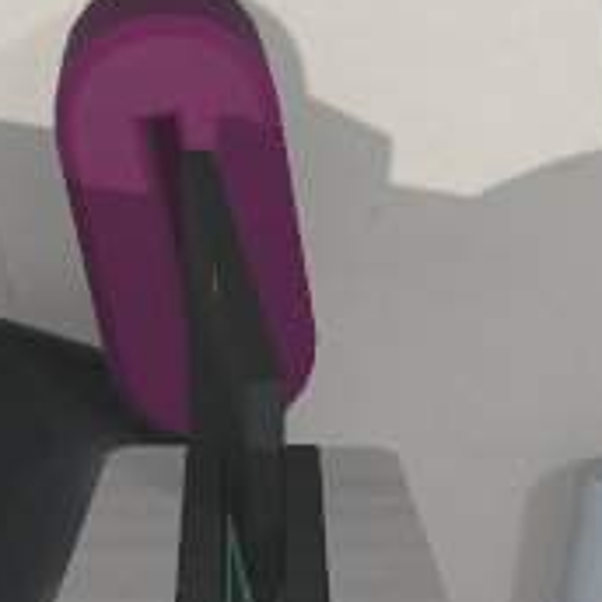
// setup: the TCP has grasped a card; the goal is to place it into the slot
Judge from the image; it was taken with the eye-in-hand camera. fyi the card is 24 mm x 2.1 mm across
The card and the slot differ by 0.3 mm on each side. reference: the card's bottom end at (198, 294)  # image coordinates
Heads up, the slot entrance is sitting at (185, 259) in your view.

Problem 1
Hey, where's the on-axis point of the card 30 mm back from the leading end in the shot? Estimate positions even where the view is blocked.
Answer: (259, 539)
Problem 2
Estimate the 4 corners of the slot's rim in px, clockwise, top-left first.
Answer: (141, 123), (175, 117), (227, 384), (195, 390)
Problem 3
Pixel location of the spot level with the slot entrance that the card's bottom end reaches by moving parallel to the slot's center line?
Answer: (193, 237)
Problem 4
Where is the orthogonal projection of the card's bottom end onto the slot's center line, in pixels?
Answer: (189, 318)
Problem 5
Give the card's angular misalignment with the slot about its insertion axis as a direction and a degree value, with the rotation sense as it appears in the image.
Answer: clockwise 9 deg
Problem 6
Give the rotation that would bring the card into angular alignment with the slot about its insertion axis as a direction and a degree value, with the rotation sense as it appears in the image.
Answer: anticlockwise 9 deg
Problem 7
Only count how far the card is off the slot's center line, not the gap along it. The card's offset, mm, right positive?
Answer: 0.8 mm
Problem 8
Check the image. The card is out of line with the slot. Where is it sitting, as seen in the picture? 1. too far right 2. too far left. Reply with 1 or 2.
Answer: 1
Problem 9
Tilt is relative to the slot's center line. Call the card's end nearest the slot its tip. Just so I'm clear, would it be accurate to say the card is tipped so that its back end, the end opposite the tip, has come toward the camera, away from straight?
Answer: No
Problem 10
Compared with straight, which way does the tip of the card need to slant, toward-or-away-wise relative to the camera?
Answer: Away from the camera
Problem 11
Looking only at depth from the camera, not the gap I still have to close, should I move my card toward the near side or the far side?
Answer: Toward the far side.
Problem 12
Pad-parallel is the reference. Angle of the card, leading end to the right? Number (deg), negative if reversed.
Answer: -9
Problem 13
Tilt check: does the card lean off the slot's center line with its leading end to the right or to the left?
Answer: left
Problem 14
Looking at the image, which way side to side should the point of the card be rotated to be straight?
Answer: Right
